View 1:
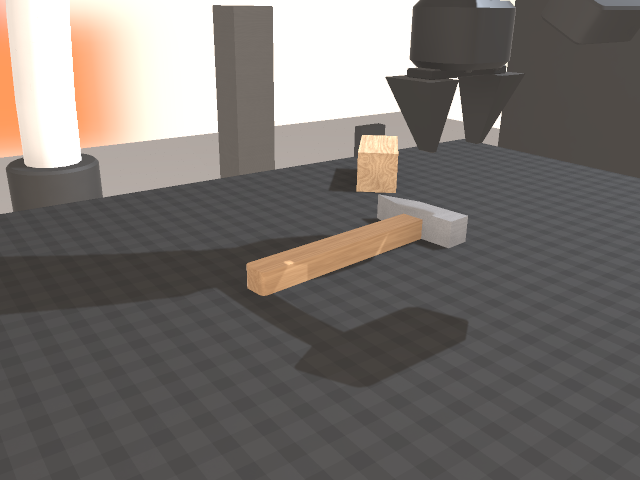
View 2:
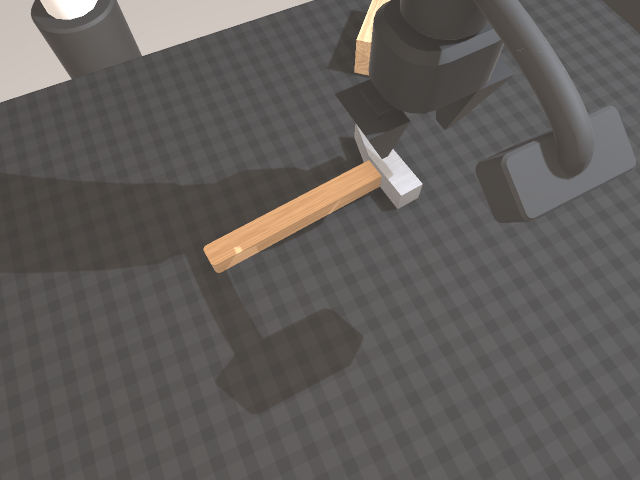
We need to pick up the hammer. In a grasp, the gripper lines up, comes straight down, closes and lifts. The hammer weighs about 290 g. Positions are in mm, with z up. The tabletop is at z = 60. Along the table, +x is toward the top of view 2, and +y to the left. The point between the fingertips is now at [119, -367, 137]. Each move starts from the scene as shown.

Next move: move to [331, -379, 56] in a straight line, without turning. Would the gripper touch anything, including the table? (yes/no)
yes

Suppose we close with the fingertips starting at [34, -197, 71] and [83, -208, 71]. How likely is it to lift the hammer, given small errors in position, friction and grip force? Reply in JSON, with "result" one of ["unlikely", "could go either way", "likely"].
{"result": "unlikely"}

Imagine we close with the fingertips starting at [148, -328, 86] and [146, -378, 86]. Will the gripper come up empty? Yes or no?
Yes

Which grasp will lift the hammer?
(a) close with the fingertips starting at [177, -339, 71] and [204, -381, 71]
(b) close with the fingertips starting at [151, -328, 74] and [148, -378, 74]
(b)

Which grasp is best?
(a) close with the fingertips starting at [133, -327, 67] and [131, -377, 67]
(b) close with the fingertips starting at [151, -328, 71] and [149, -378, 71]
(b)

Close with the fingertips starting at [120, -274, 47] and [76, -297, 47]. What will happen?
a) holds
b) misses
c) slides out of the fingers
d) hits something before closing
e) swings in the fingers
d

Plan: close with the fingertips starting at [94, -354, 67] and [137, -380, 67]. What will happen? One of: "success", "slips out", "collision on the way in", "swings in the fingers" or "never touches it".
success

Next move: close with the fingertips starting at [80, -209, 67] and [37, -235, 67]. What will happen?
It swings in the fingers, since they grip too far from its center of mass.

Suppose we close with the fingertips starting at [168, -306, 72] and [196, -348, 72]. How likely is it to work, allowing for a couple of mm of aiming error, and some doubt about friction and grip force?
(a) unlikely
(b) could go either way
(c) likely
b

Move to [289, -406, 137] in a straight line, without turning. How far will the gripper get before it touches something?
All the way

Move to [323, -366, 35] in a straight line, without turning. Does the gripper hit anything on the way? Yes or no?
Yes

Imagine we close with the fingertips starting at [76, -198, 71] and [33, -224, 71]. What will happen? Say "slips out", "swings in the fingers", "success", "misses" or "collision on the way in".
swings in the fingers
